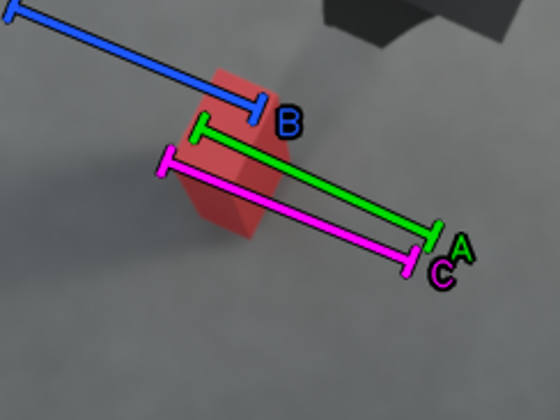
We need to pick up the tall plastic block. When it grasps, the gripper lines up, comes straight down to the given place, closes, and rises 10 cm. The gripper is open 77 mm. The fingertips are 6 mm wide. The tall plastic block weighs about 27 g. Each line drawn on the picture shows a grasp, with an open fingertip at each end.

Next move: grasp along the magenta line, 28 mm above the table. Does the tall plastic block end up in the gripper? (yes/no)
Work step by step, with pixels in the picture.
Open fingertips: [166, 161] and [411, 261]
Way in: clear.
The fingers overlap it by 33 mm from their tips.
Width at the pads: 23 mm
Once gripped, the pads press on it about 5° from head-on.
Weight: about 27 g
Center of mass: [235, 161], 7 mm horizontally from the middle of where it's gripped
The pads can hold that.
Answer: yes
